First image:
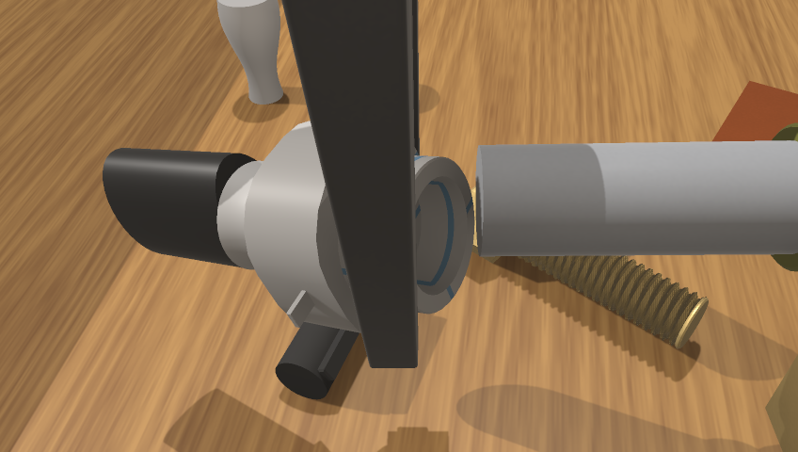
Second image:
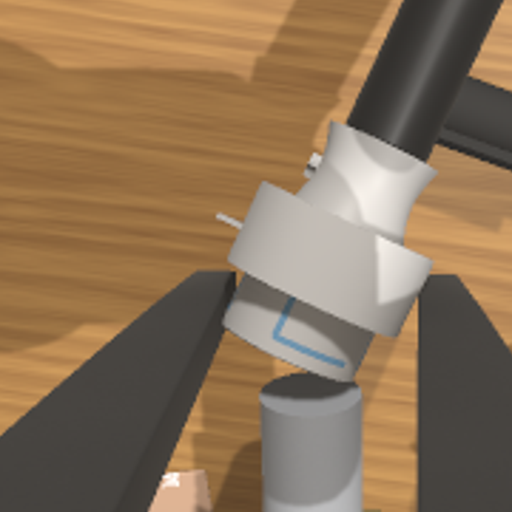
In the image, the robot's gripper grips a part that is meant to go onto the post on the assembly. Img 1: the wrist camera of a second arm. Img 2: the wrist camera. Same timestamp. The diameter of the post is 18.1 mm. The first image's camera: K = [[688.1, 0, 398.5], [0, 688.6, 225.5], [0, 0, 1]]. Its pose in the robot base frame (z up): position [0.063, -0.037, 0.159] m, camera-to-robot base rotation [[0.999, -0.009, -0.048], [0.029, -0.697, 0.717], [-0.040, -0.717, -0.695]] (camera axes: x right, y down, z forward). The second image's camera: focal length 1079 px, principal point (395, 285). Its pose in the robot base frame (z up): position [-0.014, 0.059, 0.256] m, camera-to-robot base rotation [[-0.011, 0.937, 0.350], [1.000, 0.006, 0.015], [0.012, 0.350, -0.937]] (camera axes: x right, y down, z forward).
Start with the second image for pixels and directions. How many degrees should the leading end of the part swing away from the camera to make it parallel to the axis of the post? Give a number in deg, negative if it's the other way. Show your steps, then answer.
If it were straight, the part would be seen about 66° from end-on
It's seen about 82° from end-on
Its tail end leans 82 - 66 = 16° farther from the camera, so its leading end points closer to the camera
Answer: +16
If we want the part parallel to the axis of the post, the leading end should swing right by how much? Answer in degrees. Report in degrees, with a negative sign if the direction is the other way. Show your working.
Leading end at (287, 351)
50 mm back along its center line: (407, 97)
If it were straight, that would be at (279, 71)
The difference has a component of 130.6 px right
At about 5.9 px/mm, that's 130.6 / 5.9 = 22.1 mm
Its tail end leans asin(22.1 / 50) = 26° that way, so its leading end points left
Answer: +26
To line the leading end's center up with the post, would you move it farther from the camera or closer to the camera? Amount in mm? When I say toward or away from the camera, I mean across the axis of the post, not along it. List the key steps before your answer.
The second image: leading end at (287, 351), post at (310, 393)
The first image: leading end at (439, 235), post at (479, 200)
Let g be the gap along the axis, d the offset away from the second image's camera, and s the offset to the right in the second image
s ≈ -4.0 mm
In the second image it looks 7.5 mm out along the axis: 0.9 g + 0.44 d + 0.01 s = 7.5
In the first image it looks 5.6 mm across the axis (down is positive): 0.79 d - 0.61 s = 5.6
Solving: g = 6.4 mm, d = 4.0 mm
Answer: closer, 4.0 mm
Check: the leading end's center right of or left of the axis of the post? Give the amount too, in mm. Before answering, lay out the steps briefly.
Leading end at (287, 351), post at (310, 393)
Gap along the axis ≈ 6.4 mm
Pushed straight on, it lands at (288, 384)
Its miss has a component of 22.5 px left
Scale that way ≈ 5.61 px/mm
Offset = 22.5 / 5.61 = 4.0 mm
Answer: left, 4.0 mm
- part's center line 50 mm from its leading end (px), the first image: (223, 211)
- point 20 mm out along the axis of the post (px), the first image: (357, 202)
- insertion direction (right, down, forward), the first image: [1.00, -0.01, -0.05]
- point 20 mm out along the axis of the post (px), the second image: (308, 288)
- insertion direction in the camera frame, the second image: [-0.01, 0.94, 0.35]
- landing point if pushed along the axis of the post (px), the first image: (479, 235)
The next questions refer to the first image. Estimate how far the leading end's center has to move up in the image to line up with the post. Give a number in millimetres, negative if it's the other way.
+5.6
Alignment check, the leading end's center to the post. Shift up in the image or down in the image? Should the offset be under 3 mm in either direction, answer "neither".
up
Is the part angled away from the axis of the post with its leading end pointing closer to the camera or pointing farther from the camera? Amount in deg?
closer, 30°
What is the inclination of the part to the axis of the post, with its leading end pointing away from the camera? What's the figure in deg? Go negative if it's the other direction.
-30
